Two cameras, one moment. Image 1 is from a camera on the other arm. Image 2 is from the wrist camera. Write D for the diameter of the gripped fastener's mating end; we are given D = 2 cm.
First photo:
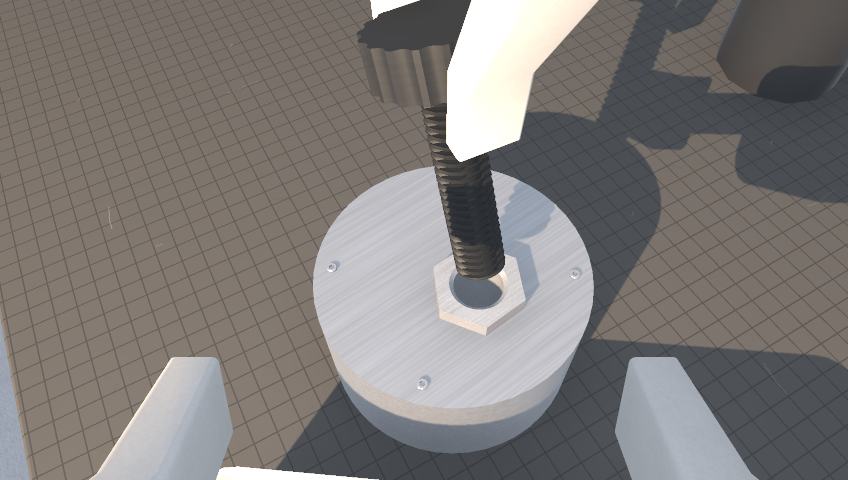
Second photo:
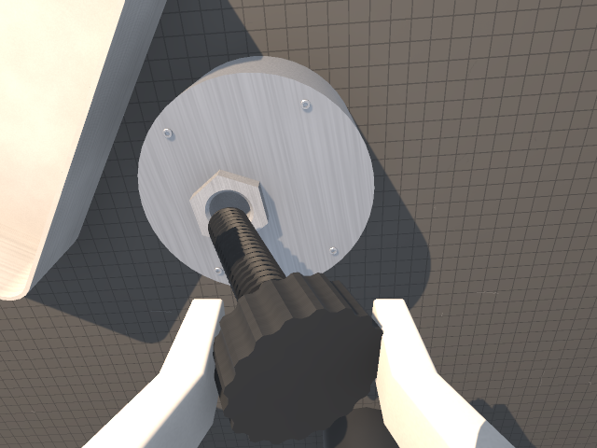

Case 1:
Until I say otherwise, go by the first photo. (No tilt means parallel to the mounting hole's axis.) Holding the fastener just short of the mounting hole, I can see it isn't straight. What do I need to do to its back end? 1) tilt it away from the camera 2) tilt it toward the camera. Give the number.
2
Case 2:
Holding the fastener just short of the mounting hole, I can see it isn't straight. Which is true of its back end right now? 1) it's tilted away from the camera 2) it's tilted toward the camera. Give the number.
1
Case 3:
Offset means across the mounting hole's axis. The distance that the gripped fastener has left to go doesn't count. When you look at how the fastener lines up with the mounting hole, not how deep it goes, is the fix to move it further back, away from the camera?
No
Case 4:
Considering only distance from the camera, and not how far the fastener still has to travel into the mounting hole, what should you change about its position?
Move it closer to the camera
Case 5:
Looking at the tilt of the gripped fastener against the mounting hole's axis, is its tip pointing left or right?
Right
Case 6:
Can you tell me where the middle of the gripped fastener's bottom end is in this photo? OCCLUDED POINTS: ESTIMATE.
(480, 265)
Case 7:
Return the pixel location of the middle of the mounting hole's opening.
(478, 283)
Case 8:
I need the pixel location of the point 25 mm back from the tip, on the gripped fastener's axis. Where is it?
(471, 213)
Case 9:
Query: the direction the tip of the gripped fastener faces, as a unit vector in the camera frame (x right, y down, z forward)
[0.20, 0.78, 0.59]
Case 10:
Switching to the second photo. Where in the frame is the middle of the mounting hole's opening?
(229, 212)
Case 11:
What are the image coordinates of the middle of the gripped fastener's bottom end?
(228, 225)
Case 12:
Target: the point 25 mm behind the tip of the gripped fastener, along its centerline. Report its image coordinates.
(241, 251)
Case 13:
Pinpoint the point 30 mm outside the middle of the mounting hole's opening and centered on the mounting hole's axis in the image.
(219, 243)
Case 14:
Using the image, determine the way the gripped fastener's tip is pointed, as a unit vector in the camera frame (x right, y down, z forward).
[-0.37, -0.43, 0.82]
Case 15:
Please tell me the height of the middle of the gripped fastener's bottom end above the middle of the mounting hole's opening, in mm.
12.0
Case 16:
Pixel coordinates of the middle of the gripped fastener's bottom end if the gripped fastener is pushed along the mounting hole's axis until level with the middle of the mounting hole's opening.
(231, 213)
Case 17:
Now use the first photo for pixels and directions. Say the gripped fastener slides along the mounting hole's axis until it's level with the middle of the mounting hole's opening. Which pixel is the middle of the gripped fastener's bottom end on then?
(479, 280)
